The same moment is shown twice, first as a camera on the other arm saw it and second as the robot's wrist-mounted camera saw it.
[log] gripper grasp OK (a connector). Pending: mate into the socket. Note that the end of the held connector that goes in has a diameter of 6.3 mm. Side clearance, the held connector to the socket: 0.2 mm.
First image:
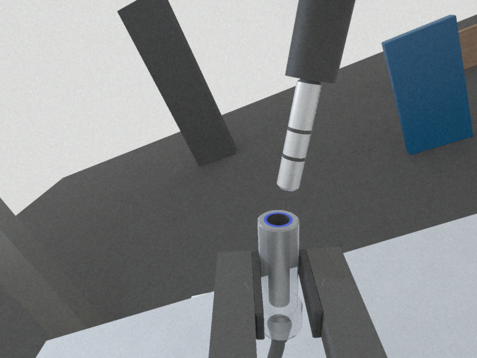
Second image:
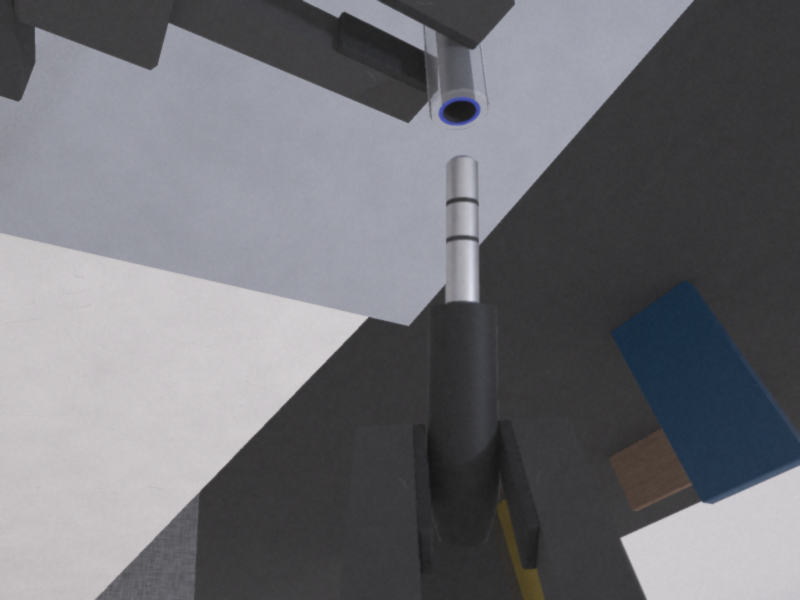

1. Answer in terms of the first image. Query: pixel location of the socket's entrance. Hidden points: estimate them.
(278, 219)
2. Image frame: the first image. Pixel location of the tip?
(287, 188)
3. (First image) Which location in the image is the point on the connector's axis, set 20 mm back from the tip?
(301, 118)
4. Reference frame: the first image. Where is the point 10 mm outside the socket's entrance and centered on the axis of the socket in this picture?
(277, 188)
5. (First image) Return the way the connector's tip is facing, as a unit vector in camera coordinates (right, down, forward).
[-0.14, 0.93, 0.34]
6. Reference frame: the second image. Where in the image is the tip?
(462, 159)
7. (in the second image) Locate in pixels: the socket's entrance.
(459, 111)
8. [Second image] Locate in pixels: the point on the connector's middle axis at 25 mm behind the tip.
(462, 282)
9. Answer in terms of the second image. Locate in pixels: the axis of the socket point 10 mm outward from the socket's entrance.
(463, 153)
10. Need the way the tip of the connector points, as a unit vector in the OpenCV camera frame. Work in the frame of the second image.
[0.02, -0.98, 0.19]
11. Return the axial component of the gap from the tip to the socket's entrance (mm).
9.0 mm
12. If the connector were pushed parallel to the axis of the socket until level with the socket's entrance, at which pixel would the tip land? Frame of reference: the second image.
(458, 123)
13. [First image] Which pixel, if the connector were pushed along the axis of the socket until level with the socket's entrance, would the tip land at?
(287, 215)
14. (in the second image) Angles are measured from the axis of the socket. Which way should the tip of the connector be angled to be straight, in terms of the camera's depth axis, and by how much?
Away from the camera, 10°
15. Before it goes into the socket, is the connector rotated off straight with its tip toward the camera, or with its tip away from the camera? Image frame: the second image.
It's rotated with its tip toward the camera.
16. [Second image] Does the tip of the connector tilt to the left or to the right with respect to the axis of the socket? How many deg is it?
right, 5°
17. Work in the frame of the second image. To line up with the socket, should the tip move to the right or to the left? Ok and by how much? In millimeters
right, 0.4 mm
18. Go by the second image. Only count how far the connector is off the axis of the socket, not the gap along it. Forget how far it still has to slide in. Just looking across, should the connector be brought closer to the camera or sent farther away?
closer
